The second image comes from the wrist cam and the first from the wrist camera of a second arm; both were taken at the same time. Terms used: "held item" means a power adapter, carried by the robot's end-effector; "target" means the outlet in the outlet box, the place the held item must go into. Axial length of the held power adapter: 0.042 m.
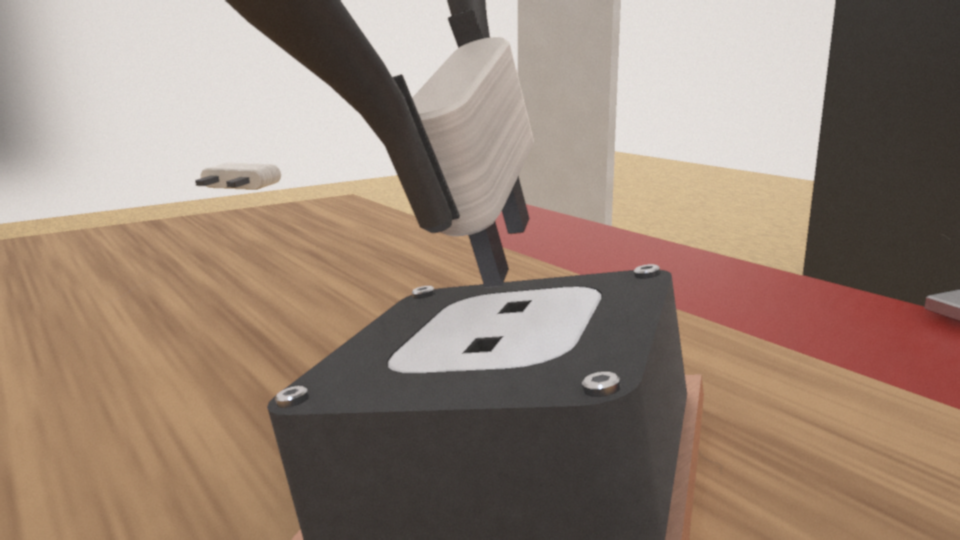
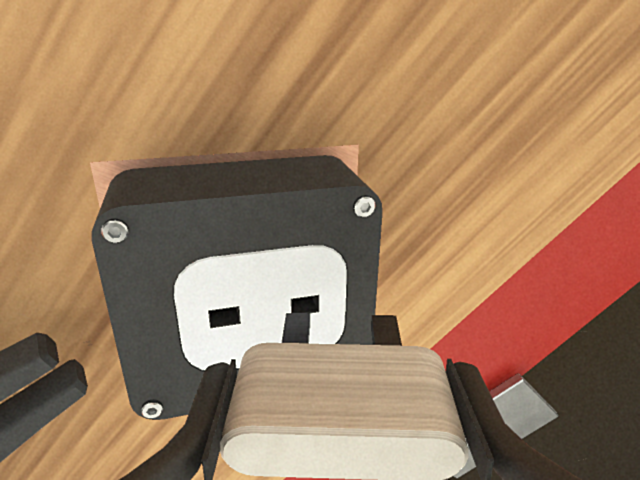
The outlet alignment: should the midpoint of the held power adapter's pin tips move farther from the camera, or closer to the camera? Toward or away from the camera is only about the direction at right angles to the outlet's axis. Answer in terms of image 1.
closer
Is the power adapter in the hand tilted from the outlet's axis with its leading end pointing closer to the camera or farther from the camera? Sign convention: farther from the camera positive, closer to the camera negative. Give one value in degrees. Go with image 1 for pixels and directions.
16
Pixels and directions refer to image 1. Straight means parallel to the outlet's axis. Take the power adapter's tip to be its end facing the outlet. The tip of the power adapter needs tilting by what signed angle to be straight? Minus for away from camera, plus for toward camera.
+16°
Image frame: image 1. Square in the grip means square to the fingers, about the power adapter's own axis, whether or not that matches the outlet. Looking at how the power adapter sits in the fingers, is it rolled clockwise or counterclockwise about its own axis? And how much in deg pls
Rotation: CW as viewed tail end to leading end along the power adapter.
clockwise, 1°
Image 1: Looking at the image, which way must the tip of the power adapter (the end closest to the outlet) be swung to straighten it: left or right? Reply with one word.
left
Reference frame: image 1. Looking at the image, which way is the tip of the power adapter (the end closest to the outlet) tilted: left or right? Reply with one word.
right
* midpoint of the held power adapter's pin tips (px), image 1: (509, 252)
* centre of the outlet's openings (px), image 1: (500, 324)
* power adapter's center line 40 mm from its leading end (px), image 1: (459, 79)
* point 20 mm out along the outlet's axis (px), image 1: (481, 228)
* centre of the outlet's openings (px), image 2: (265, 311)
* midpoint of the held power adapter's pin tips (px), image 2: (340, 319)
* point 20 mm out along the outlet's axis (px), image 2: (279, 359)
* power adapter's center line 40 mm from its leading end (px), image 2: (343, 450)
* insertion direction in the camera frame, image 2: [-0.26, -0.43, 0.86]
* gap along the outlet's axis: 10.5 mm
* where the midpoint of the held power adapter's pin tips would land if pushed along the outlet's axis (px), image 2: (329, 297)
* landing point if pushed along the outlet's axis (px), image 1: (517, 297)
